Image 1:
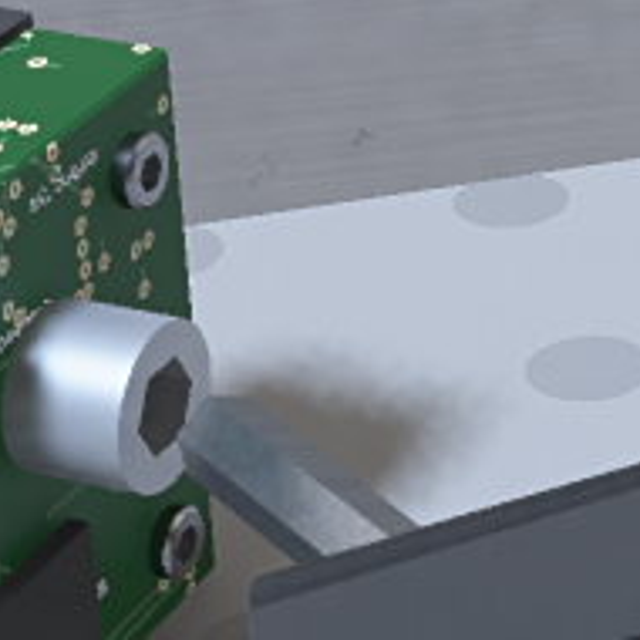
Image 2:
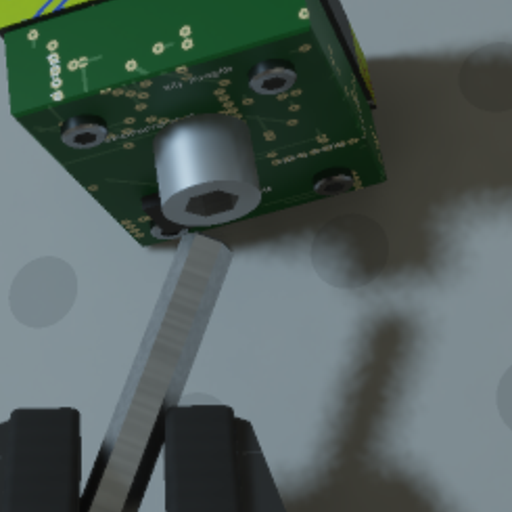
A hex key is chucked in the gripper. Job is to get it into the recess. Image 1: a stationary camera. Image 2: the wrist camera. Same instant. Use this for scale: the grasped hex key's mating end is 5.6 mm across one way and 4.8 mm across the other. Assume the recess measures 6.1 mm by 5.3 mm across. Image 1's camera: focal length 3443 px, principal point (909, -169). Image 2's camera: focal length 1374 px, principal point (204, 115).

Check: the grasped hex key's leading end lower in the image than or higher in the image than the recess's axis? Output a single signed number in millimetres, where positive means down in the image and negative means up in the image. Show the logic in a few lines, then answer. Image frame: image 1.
Tip at (214, 432), recess at (165, 406)
Gap along the axis ≈ 3.8 mm
Pushed straight in, it lands at (157, 421)
Its miss has a component of 16.0 px down in the image
Scale that way ≈ 17.59 px/mm
Offset = 16.0 / 17.59 = 0.9 mm
Final answer: 0.9
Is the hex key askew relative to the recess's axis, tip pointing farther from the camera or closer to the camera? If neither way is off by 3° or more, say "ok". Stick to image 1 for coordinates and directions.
farther
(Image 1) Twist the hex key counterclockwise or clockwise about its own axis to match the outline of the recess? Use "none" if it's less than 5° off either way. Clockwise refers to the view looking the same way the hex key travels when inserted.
counterclockwise
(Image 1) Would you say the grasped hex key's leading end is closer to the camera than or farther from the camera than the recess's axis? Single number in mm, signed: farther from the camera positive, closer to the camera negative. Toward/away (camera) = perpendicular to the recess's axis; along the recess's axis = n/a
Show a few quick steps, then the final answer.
Image 1: tip at (214, 432), recess at (165, 406)
Image 2: tip at (209, 241), recess at (211, 203)
Let g be the gap along the axis, d the offset away from image 1's camera, and s the offset downward in image 1
s ≈ 0.9 mm
In image 1 it looks 3.1 mm out along the axis: 0.88 g + 0.48 d = 3.1
In image 2 it looks -0.8 mm across the axis (right is positive): 0.93 d - 0.37 s = -0.8
Solving: g = 3.8 mm, d = -0.5 mm
Final answer: -0.5
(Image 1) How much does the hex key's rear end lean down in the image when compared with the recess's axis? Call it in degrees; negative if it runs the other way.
17
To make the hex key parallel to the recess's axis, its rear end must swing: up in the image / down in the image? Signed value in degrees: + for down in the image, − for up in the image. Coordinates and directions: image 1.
-17
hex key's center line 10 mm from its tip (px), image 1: (305, 504)
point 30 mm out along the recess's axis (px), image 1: (638, 499)
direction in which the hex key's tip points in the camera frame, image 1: [-0.65, -0.27, 0.71]
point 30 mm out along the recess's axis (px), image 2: (259, 495)
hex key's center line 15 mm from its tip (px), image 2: (156, 380)
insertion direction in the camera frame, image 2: [-0.14, -0.86, 0.49]
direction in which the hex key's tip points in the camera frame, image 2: [0.35, -0.88, 0.32]
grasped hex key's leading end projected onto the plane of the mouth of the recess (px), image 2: (204, 207)
